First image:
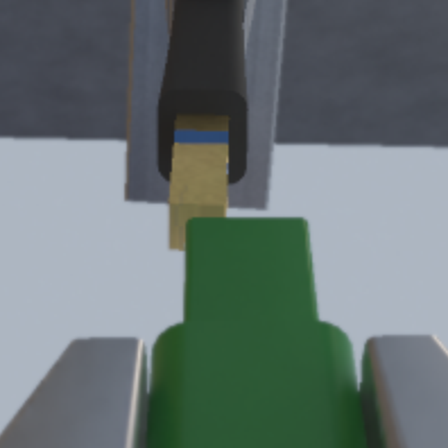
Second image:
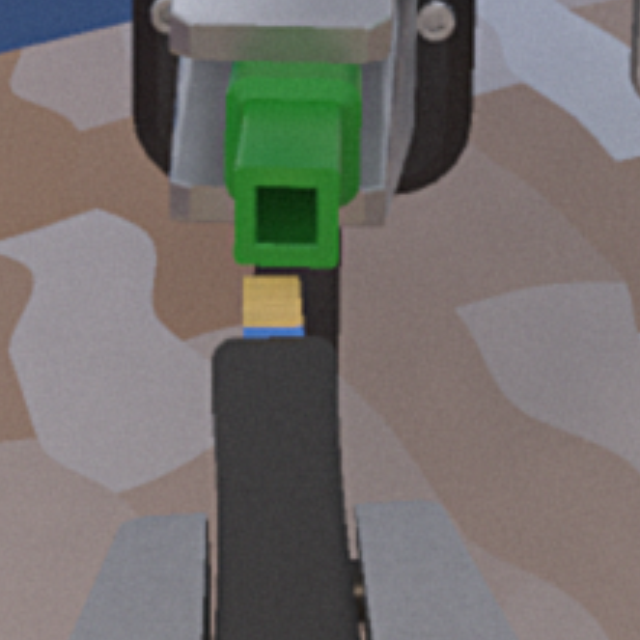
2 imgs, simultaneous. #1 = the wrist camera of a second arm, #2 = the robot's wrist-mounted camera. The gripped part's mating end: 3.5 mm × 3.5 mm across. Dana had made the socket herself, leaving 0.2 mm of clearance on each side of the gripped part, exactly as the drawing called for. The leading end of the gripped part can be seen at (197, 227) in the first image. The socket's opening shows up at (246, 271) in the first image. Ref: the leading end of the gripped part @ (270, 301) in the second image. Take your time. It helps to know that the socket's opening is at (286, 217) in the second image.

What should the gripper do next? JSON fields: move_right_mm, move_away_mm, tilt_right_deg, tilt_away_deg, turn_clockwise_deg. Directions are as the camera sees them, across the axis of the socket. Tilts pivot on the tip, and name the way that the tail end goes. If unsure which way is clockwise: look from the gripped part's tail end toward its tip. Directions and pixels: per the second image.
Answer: {"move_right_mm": 0.5, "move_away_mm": -2.9, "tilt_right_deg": -3, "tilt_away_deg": 2, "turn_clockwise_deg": 1}
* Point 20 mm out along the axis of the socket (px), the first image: (241, 128)
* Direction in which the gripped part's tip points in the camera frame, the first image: [0.00, 0.54, -0.84]
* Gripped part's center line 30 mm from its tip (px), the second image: (282, 559)
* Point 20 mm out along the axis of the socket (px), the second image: (274, 355)
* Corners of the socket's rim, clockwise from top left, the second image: (256, 187), (317, 189), (316, 246), (256, 244)
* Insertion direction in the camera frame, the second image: [0.04, -0.18, 0.98]
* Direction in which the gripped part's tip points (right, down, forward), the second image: [-0.02, -0.16, 0.99]
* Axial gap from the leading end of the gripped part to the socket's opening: 6.8 mm
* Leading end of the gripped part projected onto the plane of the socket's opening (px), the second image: (275, 257)
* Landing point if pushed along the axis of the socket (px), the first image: (196, 282)
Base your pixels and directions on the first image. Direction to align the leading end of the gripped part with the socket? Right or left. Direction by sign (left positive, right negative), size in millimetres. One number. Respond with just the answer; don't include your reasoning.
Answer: -2.9
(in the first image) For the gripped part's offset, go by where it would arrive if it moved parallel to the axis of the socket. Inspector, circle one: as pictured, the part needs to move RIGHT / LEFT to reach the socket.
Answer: Right
